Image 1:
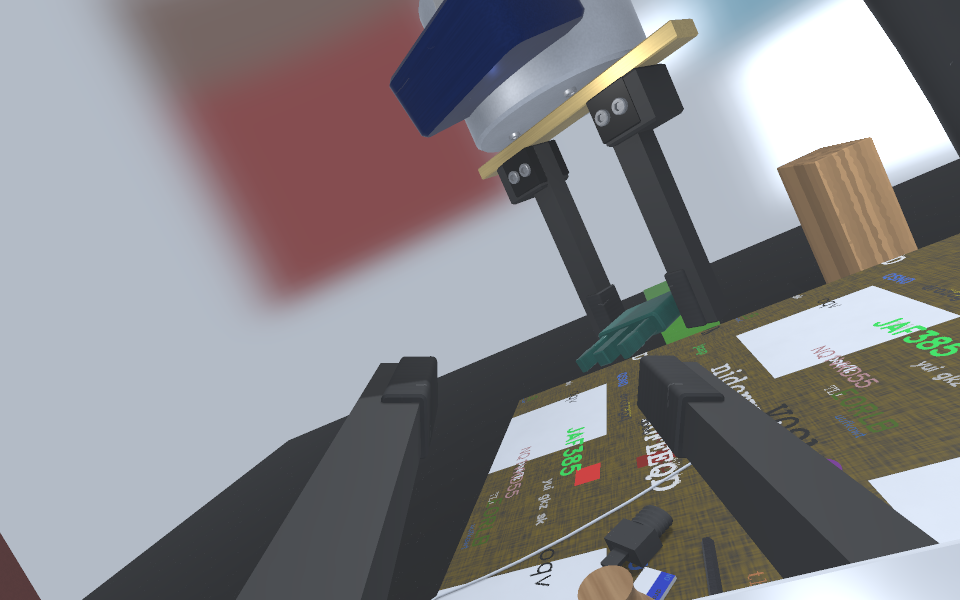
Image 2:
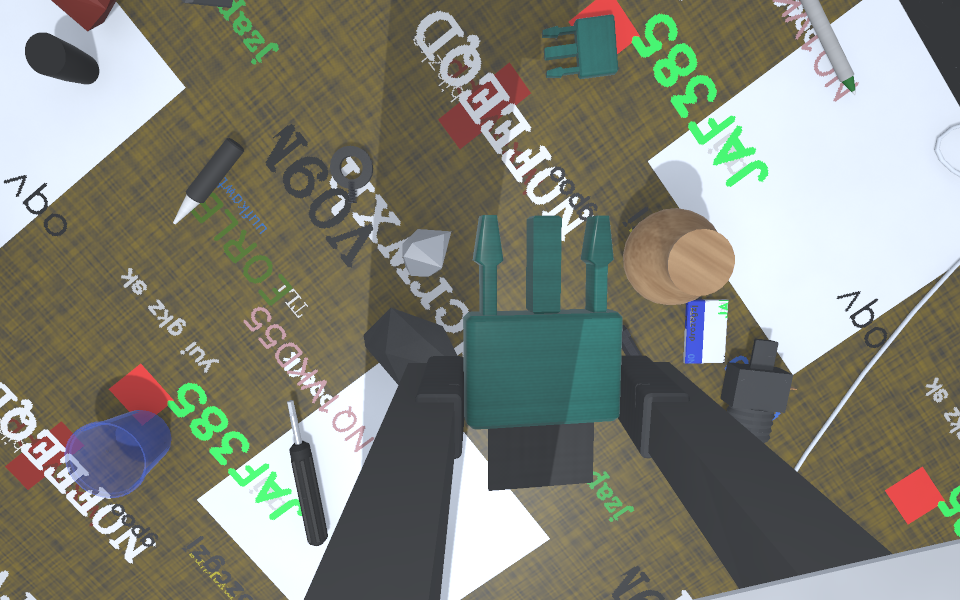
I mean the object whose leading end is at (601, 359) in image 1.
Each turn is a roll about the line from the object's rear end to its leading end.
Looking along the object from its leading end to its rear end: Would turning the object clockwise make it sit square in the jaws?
Yes
